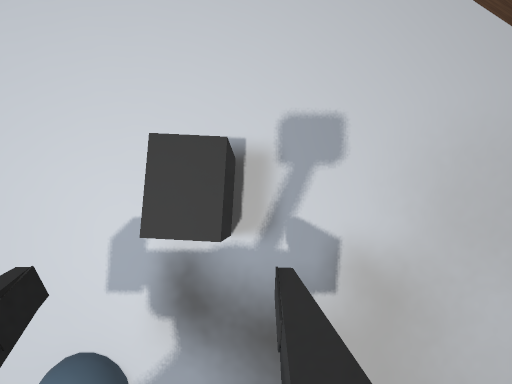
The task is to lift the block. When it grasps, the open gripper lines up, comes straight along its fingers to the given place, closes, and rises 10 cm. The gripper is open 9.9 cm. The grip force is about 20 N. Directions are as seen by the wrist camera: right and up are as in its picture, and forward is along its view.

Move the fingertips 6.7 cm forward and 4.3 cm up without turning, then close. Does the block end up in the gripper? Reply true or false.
true

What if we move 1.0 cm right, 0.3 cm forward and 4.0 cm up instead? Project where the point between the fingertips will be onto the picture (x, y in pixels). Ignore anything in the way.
(182, 187)
